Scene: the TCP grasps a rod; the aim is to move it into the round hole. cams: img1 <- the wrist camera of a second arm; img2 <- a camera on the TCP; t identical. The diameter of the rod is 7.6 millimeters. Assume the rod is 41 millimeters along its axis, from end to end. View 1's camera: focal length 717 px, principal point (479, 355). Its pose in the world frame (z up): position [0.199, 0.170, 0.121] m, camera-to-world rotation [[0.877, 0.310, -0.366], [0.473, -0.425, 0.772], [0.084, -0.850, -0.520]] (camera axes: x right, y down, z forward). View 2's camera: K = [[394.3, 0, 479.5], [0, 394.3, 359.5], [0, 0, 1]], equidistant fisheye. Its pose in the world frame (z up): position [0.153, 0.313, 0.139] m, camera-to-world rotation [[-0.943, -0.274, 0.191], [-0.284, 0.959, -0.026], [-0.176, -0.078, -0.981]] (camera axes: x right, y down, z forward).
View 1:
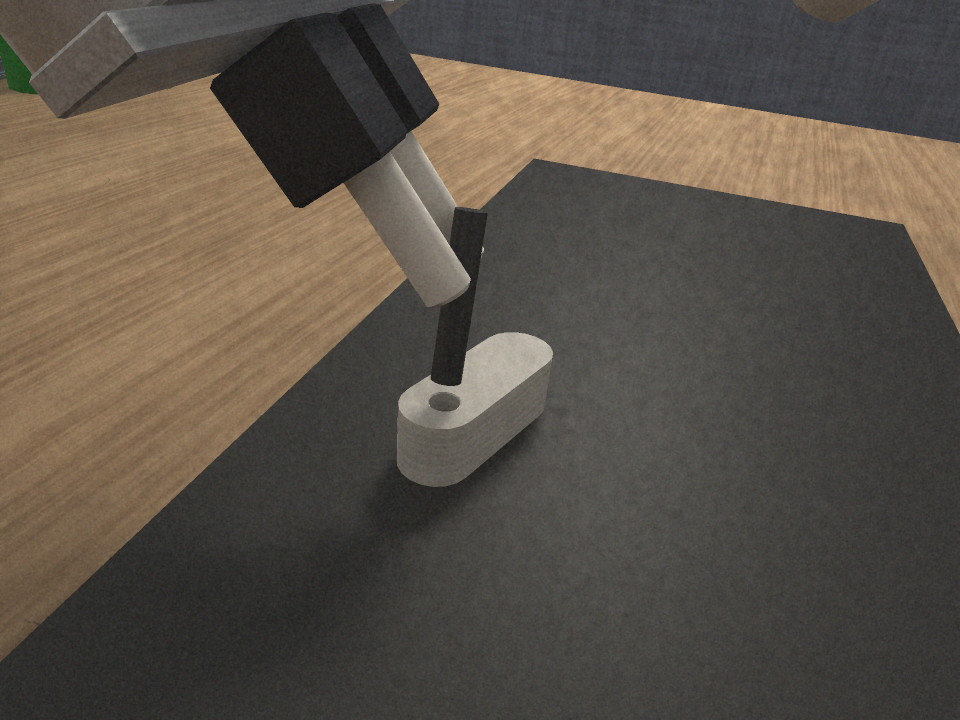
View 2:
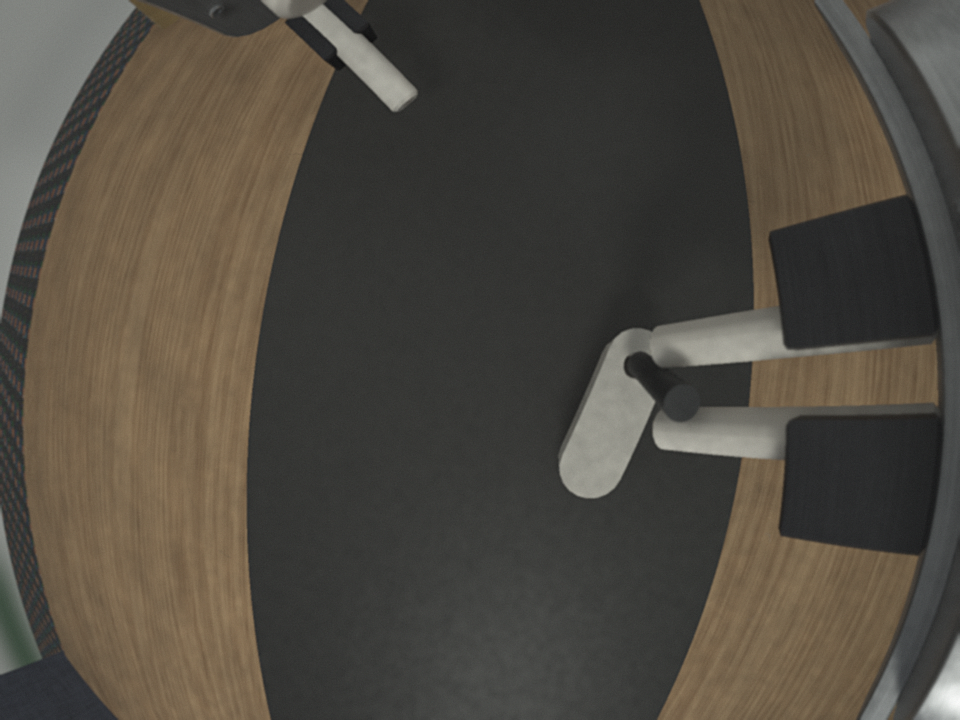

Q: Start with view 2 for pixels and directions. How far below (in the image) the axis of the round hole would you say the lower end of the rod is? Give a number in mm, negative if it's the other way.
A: 0

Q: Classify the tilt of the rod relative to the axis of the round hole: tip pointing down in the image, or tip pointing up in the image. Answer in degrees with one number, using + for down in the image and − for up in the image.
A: -14

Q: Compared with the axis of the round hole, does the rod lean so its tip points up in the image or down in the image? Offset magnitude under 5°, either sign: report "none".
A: up

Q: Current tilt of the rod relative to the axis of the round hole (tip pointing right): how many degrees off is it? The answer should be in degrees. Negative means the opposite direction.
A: 1

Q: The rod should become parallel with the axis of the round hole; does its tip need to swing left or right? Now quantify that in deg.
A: 1° left

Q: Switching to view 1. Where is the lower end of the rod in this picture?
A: (445, 380)

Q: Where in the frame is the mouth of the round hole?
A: (444, 401)

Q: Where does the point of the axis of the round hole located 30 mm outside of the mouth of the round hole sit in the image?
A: (452, 293)

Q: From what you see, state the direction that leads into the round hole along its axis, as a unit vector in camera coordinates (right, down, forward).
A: [-0.08, 0.85, 0.52]

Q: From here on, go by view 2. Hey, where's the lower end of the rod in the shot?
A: (640, 364)

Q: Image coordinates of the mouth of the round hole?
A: (635, 365)

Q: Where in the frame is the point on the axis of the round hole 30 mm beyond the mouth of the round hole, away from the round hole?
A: (662, 357)

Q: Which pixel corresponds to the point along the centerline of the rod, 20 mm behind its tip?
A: (656, 379)

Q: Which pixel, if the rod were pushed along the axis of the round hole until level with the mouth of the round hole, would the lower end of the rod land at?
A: (635, 365)

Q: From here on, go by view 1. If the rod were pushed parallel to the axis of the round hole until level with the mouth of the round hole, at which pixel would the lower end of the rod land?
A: (444, 401)

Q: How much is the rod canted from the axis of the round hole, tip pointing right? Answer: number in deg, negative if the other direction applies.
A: -4

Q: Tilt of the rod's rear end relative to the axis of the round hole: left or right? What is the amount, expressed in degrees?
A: 4° right
